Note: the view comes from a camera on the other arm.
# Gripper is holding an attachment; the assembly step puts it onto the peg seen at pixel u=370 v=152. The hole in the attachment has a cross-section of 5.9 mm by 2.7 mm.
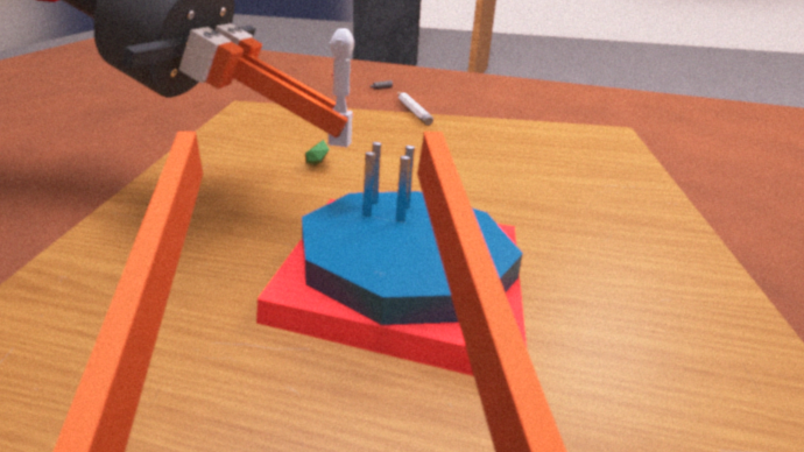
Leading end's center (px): (339, 144)
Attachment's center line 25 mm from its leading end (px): (340, 101)
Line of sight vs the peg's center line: 71°
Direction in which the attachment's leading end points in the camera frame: [0.00, 0.94, 0.35]
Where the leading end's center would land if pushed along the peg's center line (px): (339, 144)

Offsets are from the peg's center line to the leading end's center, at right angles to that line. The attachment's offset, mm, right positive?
-17 mm

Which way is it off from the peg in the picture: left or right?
Left

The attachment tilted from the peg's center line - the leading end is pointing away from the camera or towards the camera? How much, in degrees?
0°

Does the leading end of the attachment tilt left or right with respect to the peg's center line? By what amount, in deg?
0°

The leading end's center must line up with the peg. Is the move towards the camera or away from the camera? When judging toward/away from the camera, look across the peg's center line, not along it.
Towards

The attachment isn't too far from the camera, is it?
Yes, it is.

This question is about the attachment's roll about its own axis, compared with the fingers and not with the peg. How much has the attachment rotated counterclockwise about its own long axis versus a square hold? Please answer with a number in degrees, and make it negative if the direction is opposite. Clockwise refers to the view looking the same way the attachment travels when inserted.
0
